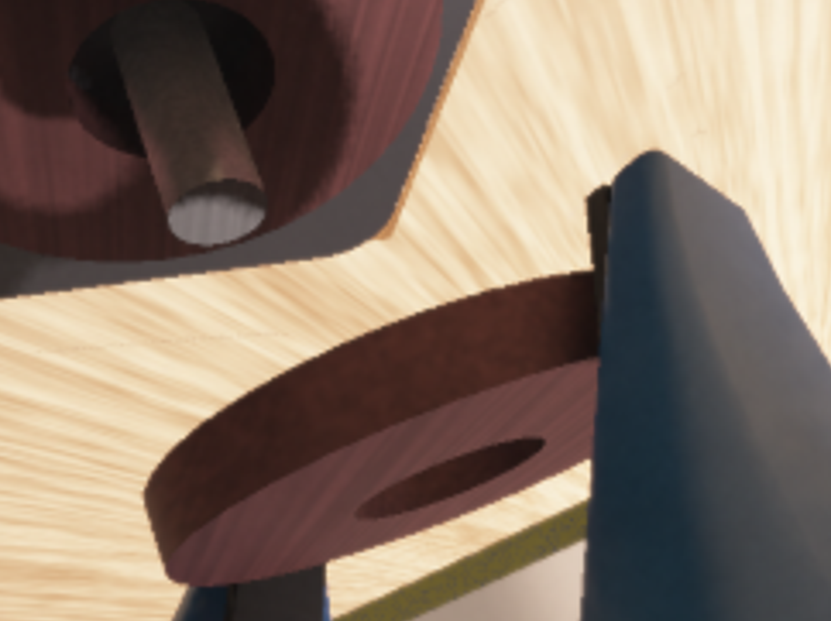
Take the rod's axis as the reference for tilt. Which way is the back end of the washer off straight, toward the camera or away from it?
Away from the camera, by 6°.
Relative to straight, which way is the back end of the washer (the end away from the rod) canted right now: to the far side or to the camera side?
Far side
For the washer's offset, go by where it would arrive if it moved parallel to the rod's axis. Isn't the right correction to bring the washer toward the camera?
Yes
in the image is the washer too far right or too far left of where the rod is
too far right
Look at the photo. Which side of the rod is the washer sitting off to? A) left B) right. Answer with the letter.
B
